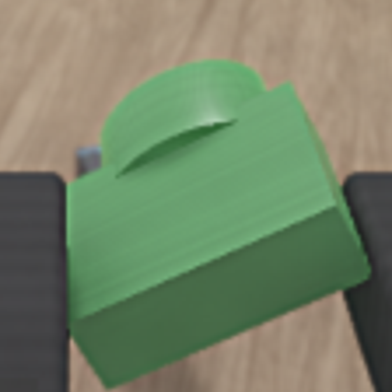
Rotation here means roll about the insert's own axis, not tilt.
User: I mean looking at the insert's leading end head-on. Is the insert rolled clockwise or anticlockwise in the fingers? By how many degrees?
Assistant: 29° clockwise
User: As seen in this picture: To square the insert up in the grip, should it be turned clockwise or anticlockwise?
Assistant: clockwise
